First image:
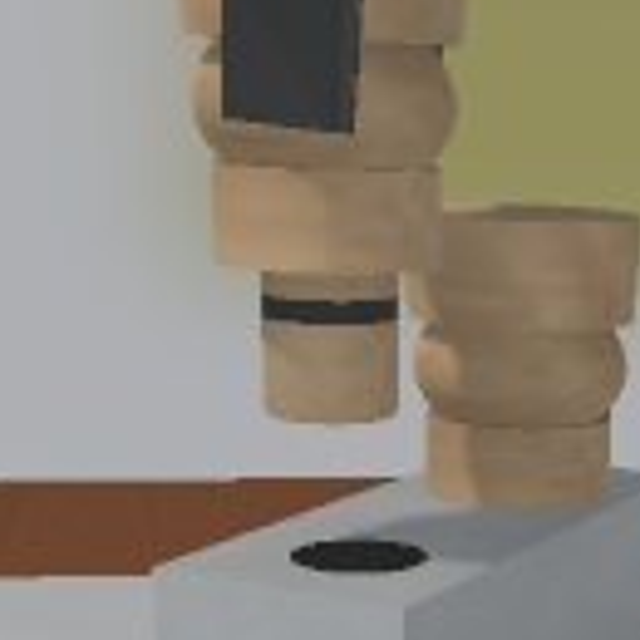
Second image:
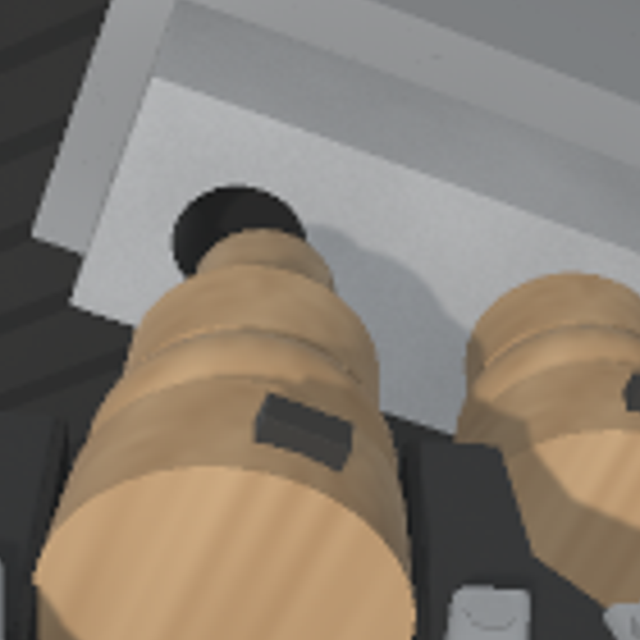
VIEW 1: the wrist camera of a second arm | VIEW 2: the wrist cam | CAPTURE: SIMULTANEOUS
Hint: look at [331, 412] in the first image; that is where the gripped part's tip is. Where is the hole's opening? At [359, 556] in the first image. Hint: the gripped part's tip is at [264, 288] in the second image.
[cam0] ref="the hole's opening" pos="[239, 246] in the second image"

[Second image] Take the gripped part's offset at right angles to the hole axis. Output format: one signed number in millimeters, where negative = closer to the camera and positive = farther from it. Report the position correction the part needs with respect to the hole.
4.5
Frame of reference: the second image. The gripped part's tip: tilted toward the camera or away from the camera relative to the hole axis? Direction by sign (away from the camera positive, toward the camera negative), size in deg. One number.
0
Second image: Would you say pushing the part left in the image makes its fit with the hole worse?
No
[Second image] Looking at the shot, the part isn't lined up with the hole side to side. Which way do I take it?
Left
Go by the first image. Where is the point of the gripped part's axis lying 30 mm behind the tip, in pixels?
[326, 164]
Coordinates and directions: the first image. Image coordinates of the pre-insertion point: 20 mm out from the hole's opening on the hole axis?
[357, 399]
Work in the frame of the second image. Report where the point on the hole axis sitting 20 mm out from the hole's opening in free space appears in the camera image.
[227, 328]
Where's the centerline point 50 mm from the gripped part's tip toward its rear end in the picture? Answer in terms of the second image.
[229, 559]
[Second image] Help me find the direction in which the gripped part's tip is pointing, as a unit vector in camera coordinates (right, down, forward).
[0.06, -0.50, 0.86]
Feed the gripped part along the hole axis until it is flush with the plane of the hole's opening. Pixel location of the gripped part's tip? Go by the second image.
[272, 219]
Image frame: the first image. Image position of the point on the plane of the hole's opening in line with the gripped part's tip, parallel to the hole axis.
[334, 546]
